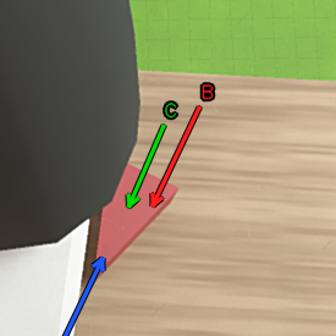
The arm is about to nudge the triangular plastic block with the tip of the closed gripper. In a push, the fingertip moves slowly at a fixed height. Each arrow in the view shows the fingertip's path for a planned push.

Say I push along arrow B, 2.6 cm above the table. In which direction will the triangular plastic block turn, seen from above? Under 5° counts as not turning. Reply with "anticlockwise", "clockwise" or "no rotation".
clockwise

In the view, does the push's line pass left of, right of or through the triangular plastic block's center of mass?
Right of it

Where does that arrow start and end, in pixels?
From [199, 107] to [152, 205]
